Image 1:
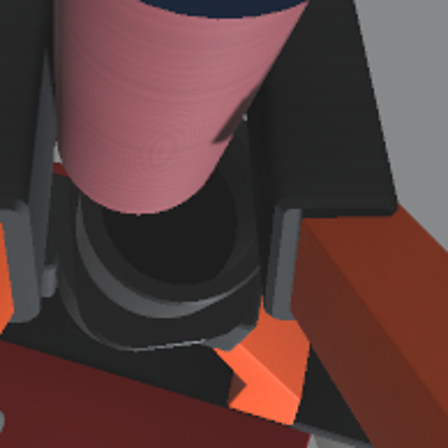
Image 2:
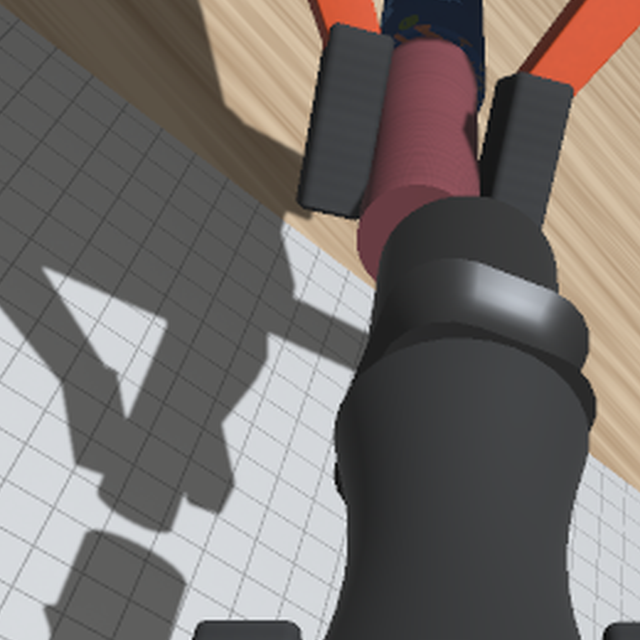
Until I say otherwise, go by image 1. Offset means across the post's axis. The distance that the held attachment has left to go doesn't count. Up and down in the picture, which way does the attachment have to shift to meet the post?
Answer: Up
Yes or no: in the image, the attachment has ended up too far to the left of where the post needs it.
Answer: No
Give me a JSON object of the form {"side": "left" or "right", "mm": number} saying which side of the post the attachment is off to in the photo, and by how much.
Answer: {"side": "right", "mm": 4.9}
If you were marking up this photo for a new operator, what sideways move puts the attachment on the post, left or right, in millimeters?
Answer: Left, 4.9 mm
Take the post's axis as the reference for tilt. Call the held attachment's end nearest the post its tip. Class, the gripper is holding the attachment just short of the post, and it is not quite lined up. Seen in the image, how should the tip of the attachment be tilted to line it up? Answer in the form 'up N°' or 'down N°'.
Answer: up 2°
